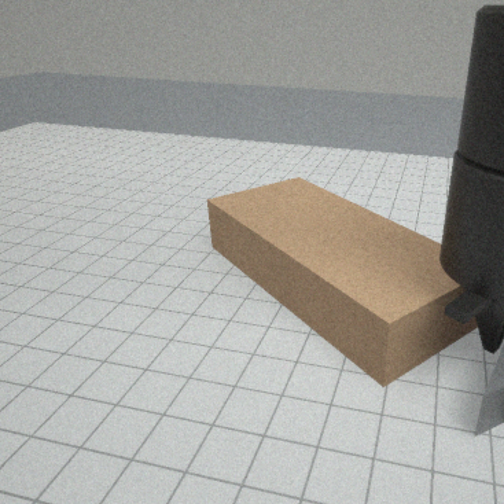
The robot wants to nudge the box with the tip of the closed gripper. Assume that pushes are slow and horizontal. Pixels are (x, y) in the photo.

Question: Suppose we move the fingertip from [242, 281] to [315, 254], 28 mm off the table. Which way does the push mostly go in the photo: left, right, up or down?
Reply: right

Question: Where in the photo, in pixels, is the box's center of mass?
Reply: [330, 256]

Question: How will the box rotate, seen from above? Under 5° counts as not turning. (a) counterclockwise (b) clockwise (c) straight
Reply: c
